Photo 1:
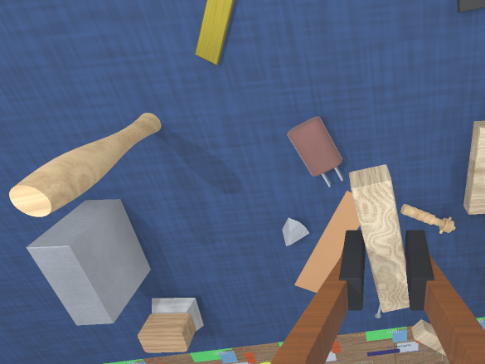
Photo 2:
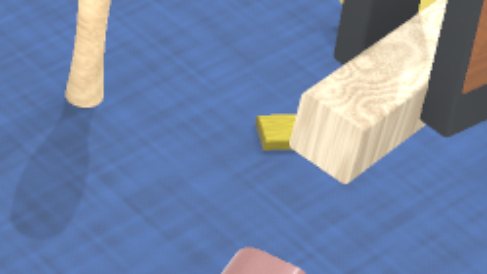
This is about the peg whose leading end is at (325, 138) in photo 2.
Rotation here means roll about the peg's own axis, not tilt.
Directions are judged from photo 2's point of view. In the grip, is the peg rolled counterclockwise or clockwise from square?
clockwise
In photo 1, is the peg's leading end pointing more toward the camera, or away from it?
away
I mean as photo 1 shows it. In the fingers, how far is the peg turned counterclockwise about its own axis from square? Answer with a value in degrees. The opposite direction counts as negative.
6
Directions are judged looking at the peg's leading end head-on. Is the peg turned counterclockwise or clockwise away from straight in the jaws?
clockwise
